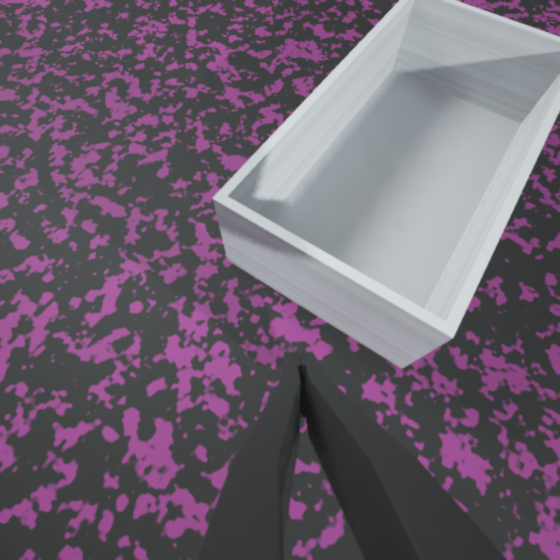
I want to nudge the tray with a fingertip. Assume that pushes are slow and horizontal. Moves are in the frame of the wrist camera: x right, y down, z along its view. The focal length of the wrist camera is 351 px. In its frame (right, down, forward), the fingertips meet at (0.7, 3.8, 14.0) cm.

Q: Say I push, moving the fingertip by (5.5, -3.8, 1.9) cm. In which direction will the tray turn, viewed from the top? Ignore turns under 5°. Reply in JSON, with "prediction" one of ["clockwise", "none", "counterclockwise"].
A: {"prediction": "counterclockwise"}

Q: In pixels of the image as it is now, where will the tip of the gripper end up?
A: (417, 281)

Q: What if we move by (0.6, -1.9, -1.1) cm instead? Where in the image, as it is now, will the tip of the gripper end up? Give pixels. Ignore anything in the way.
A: (317, 331)
